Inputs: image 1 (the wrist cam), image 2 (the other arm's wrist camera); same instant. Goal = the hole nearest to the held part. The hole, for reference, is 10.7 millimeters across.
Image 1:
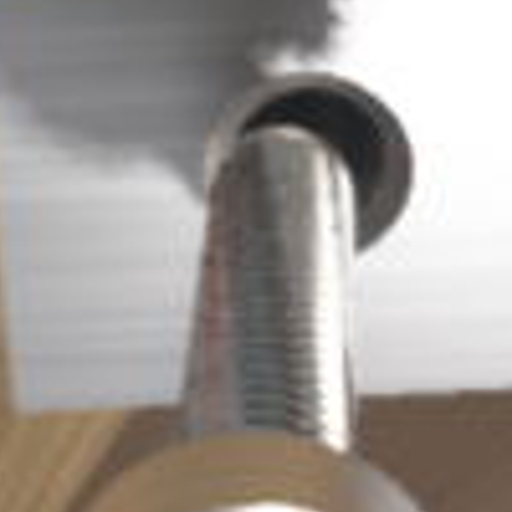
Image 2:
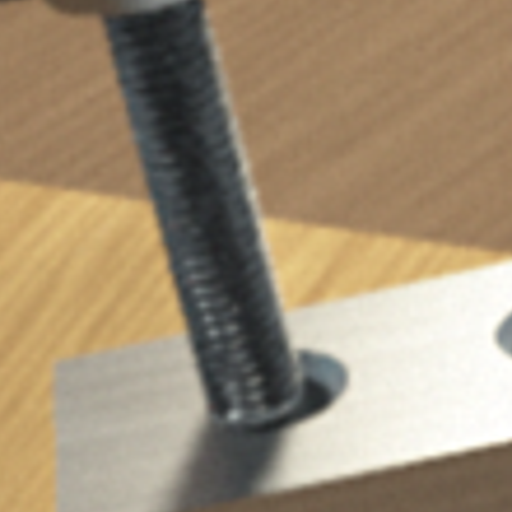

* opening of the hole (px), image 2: [277, 390]
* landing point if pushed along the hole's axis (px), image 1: [280, 188]
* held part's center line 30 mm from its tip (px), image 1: [268, 411]

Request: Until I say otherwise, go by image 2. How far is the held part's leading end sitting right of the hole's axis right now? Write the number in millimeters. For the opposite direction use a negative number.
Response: -2

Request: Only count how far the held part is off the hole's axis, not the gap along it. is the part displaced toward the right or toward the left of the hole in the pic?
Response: toward the left
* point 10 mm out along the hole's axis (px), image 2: [259, 305]
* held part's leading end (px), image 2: [256, 398]
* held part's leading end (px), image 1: [280, 190]

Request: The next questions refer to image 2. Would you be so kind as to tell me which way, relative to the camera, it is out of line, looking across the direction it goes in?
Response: Toward the camera

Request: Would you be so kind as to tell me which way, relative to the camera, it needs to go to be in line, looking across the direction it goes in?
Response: Away from the camera
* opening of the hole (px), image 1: [310, 169]
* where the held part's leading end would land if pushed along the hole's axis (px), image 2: [257, 401]

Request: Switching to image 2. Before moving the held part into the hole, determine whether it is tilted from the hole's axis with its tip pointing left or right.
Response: right

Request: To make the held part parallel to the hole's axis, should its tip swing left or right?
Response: left
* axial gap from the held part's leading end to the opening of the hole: 0 mm
